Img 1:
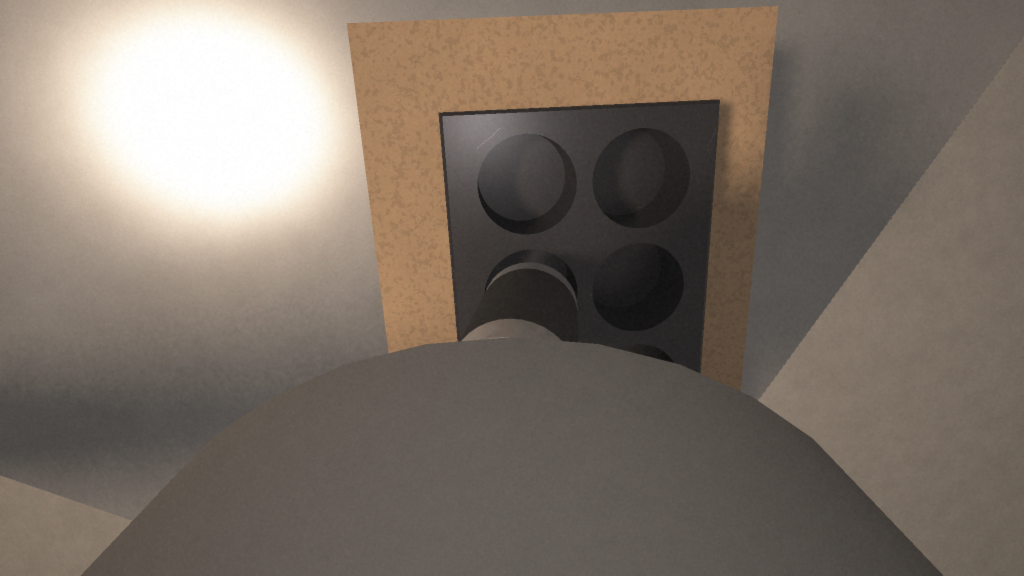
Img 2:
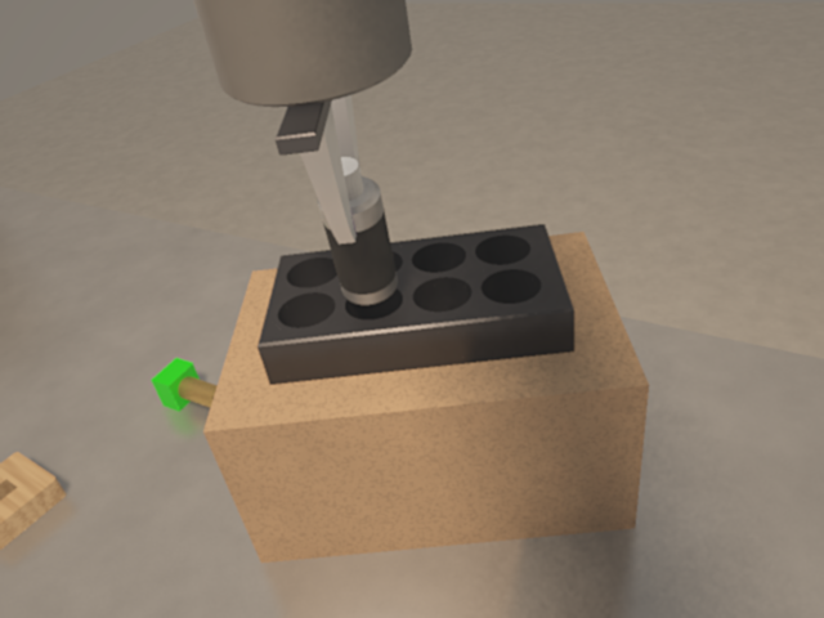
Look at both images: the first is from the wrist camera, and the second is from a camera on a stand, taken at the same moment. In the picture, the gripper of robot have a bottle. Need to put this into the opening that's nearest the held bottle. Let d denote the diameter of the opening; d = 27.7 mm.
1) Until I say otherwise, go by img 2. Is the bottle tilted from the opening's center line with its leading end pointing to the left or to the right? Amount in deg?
1 deg right

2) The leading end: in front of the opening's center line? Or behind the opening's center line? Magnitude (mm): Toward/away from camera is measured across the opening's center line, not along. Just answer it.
1.0 mm in front

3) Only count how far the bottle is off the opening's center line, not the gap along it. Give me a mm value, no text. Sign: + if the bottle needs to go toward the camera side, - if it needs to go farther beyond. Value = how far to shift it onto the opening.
-1.0

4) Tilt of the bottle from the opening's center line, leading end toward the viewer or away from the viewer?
Away

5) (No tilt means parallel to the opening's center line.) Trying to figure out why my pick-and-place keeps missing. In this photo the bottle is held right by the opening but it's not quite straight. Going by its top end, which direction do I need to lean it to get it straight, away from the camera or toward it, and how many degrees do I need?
Away from the camera, 10°
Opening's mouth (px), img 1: (531, 294)
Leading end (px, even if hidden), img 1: (530, 305)
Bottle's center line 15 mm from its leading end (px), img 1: (525, 325)
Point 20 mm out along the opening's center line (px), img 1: (538, 319)
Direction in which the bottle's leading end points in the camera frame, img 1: [0.11, -0.31, 0.94]
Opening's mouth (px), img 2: (373, 301)
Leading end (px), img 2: (370, 286)
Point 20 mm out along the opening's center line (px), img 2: (366, 266)
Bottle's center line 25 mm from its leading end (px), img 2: (360, 246)
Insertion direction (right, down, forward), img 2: [0.13, 0.80, 0.59]
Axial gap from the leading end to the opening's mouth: 9.3 mm
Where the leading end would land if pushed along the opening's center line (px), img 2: (373, 303)
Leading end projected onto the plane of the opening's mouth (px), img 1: (527, 294)
